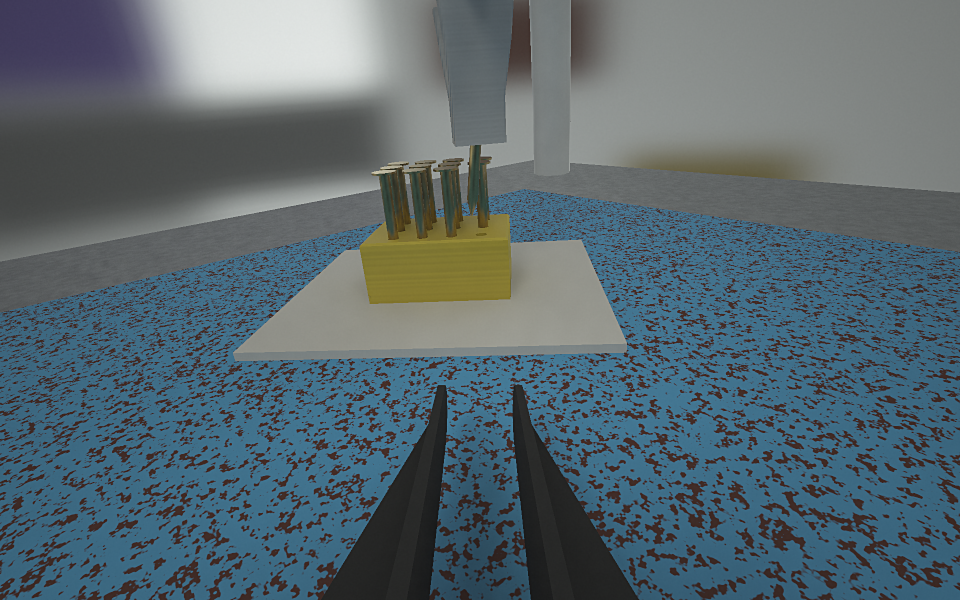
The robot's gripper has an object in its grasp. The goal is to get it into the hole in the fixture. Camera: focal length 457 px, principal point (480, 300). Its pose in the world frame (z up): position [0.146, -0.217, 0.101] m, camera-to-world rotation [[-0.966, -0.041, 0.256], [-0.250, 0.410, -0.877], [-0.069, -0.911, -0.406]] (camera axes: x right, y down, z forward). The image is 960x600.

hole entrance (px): (481, 234)
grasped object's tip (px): (471, 215)
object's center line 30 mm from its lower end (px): (475, 152)
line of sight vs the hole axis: 74 degrees
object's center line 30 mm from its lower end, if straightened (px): (466, 152)
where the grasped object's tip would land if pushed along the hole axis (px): (473, 236)

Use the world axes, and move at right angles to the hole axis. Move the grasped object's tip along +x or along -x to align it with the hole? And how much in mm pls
-x, 3.4 mm

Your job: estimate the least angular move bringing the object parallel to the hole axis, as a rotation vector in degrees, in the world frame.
[-3, 7, 0]

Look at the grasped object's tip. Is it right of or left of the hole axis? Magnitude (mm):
left, 4.2 mm

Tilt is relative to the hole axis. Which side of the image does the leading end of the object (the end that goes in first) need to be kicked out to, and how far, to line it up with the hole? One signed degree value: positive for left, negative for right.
-8°

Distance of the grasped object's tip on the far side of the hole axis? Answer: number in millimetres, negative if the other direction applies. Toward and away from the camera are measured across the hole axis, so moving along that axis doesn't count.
-2.2

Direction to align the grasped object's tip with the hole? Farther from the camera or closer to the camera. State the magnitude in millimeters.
farther, 2.2 mm

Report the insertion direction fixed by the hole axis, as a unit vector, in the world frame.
[0.00, 0.00, -1.00]
